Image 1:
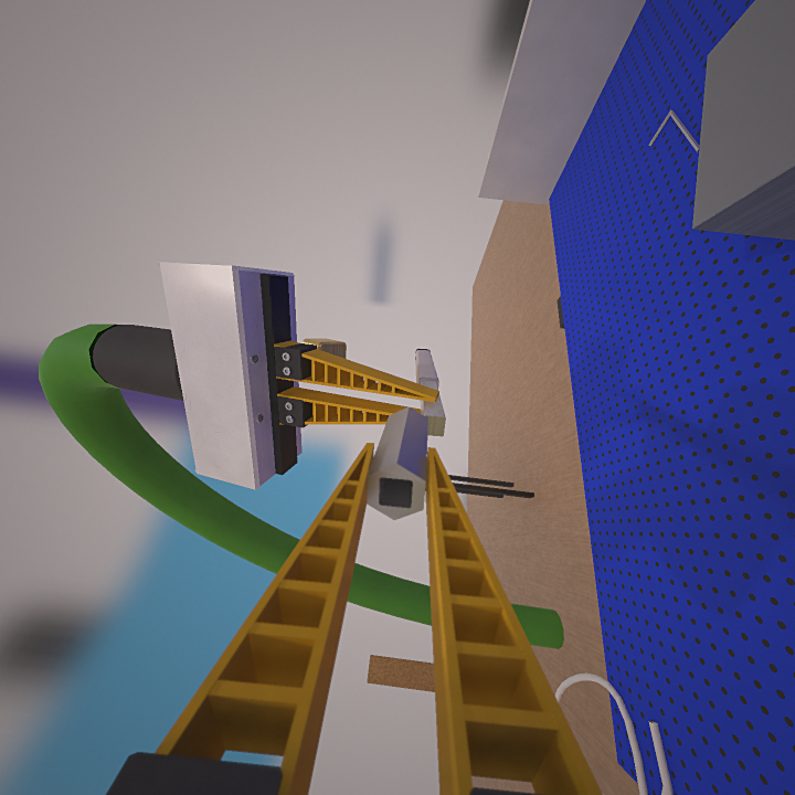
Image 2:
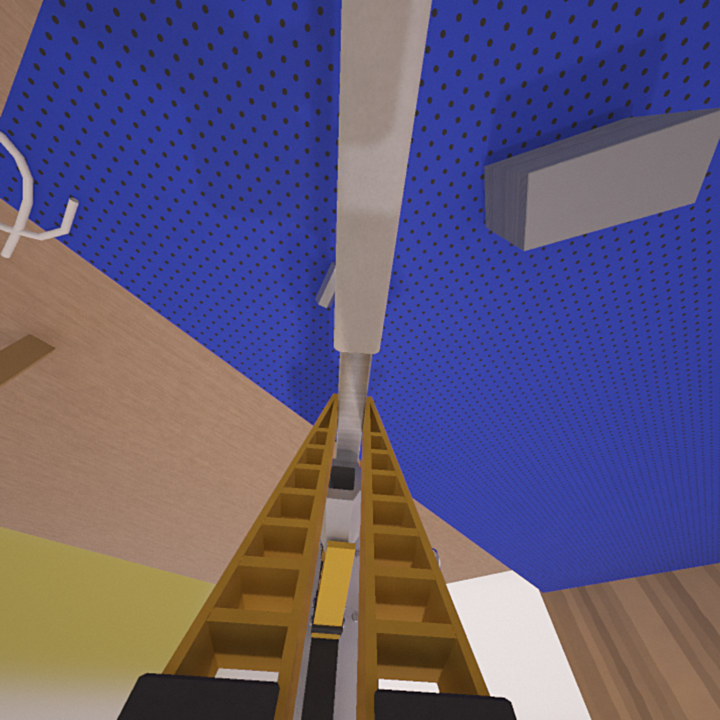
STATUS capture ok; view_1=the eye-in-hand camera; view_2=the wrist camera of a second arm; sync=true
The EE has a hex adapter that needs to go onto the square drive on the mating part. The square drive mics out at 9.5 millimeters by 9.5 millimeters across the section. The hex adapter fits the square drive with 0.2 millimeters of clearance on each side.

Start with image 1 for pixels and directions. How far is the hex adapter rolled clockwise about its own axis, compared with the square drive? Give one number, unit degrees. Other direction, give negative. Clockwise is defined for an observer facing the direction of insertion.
-1

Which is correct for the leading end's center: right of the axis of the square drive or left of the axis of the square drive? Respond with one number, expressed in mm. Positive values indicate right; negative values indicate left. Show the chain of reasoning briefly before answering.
Leading end at x=408, y=427, square drive at x=434, y=426
Gap along the axis ≈ 0.7 mm
Pushed straight on, it lands at x=408, y=426
Its miss has a component of 26.1 px left
Scale that way ≈ 2.25 px/mm
Offset = 26.1 / 2.25 = 11.6 mm
Answer: -11.6

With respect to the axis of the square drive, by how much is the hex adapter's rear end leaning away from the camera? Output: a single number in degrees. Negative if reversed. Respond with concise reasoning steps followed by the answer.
If it were straight, the hex adapter would be seen about 25° from end-on
It's seen about 25° from end-on
Its rear end leans 25 - 25 = 0°
Answer: 0

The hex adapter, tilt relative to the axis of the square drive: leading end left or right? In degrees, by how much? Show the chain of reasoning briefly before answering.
Leading end at x=408, y=427
30 mm back along its center line: x=401, y=462
If it were straight, that would be at x=406, y=463
The difference has a component of 5.5 px left
At about 2.84 px/mm, that's 5.5 / 2.84 = 1.9 mm
Its rear end leans asin(1.9 / 30) = 4° that way, so its leading end points right
Answer: right, 4°
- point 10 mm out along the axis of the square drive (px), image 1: x=435, y=436
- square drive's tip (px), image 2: x=347, y=451
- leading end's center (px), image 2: x=342, y=477
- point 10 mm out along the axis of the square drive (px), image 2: x=346, y=464
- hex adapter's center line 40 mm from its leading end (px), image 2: x=338, y=526
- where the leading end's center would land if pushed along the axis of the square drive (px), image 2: x=342, y=476
